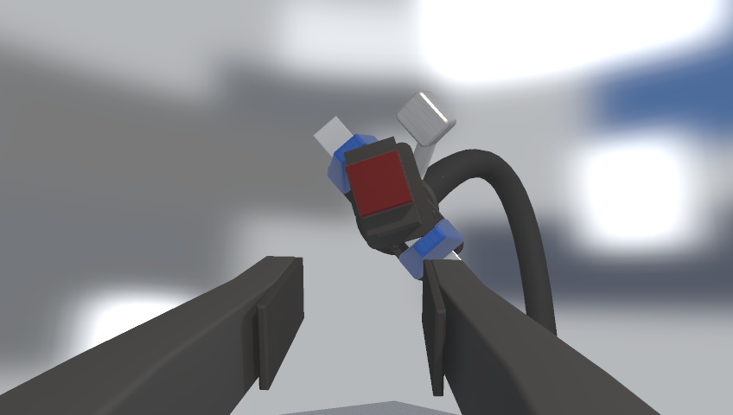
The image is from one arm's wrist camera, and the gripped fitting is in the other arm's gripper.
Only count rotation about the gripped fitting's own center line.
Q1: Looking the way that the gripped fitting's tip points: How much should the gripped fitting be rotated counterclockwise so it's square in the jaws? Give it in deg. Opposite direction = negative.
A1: -24

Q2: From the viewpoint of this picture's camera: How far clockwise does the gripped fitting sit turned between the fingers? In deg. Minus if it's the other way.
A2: 24

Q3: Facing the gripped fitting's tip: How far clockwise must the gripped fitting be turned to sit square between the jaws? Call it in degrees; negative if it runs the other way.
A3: -24

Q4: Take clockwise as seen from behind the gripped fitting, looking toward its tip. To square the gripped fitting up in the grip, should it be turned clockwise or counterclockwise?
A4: Clockwise
